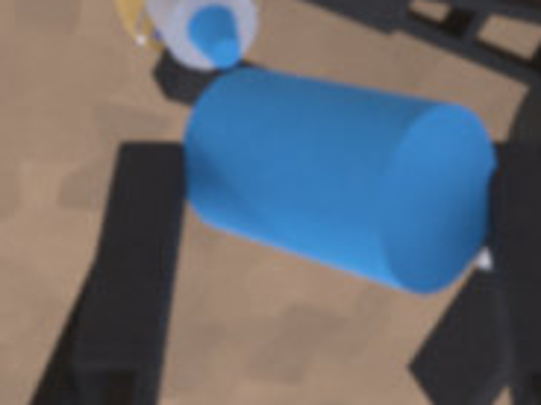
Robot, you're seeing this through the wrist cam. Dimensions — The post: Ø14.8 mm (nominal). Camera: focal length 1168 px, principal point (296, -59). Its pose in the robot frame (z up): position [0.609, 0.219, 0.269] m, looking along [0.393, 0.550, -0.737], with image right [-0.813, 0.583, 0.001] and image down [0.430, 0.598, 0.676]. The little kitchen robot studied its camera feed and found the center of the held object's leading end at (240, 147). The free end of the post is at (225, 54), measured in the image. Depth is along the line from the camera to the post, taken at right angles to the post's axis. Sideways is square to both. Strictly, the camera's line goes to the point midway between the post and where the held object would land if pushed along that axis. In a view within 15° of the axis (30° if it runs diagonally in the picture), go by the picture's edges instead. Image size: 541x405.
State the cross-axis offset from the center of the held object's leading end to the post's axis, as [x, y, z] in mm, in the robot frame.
[-3.7, -0.8, -1.7]
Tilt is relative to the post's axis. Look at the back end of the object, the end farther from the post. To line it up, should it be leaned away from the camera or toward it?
Away
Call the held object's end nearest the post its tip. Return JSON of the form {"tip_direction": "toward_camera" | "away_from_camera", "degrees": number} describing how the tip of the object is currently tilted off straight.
{"tip_direction": "away_from_camera", "degrees": 3.3}
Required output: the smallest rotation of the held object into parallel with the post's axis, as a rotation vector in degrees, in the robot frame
[6, 32, 5]
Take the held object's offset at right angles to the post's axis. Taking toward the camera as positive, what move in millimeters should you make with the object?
2.0 mm
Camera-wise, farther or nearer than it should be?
Farther
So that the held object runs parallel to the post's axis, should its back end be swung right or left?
Left
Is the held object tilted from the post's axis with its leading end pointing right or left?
Left
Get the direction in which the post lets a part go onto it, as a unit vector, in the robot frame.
[0.42, 0.07, -0.91]
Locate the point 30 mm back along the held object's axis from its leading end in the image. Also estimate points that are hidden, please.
(434, 197)
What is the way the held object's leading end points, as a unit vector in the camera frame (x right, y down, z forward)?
[-0.72, -0.05, 0.70]
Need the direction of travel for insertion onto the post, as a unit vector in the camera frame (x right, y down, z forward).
[-0.30, -0.39, 0.87]
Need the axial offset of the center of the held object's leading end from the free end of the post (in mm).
17.6 mm
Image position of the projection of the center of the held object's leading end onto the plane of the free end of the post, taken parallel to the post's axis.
(207, 77)
